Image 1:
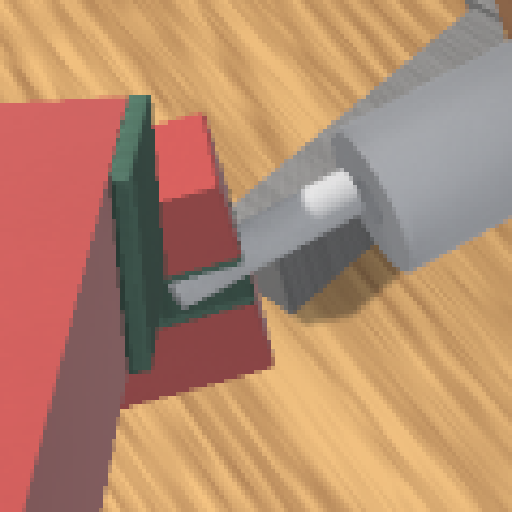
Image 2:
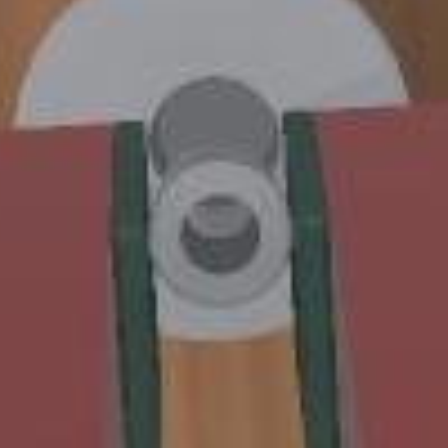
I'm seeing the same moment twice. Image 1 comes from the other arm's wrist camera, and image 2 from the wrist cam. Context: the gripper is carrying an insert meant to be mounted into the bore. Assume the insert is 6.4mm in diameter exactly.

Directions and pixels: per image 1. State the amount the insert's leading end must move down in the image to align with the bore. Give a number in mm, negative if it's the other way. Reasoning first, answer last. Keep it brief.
Leading end at [351, 191], bore at [370, 202]
Gap along the axis ≈ 1.0 mm
Pushed straight in, it lands at [358, 187]
Its miss has a component of 18.7 px up in the image
Scale that way ≈ 7.77 px/mm
Offset = 18.7 / 7.77 = 2.4 mm
=> 2.4
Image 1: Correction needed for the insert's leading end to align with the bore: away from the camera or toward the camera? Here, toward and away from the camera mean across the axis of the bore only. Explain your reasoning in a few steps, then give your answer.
Leading end at [351, 191], bore at [370, 202]
Gap along the axis ≈ 1.0 mm
Pushed straight in, it lands at [358, 187]
Its miss has a component of 3.6 px away from the camera
Scale that way ≈ 1.7 px/mm
Offset = 3.6 / 1.7 = 2.1 mm
=> toward
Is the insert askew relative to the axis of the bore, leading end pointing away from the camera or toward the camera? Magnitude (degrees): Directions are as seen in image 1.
0 deg
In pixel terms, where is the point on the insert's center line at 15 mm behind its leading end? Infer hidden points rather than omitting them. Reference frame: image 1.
[249, 245]
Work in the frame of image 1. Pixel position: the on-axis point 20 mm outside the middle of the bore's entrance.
[232, 275]
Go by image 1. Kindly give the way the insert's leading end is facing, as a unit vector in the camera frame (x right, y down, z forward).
[0.84, -0.43, 0.33]
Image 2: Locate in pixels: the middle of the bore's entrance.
[214, 141]
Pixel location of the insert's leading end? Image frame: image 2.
[218, 204]
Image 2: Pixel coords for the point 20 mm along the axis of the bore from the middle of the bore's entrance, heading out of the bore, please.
[212, 156]
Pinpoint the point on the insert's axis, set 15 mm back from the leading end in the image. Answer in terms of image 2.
[219, 220]
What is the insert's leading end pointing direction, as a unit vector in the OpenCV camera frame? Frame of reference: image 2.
[-0.08, 0.03, 1.00]
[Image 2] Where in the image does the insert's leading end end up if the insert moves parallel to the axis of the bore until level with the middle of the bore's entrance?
[218, 203]
